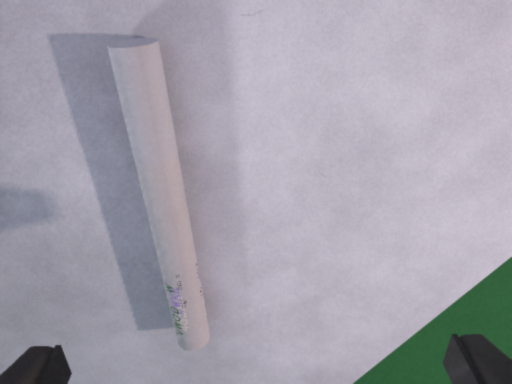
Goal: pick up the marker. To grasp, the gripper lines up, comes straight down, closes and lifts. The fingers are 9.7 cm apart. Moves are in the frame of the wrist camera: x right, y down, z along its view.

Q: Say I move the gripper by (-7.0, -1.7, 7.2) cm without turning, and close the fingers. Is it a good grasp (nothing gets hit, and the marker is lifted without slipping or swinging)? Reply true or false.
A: true

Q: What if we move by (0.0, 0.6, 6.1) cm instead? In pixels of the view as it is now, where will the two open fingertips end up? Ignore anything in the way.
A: (136, 312) and (376, 305)
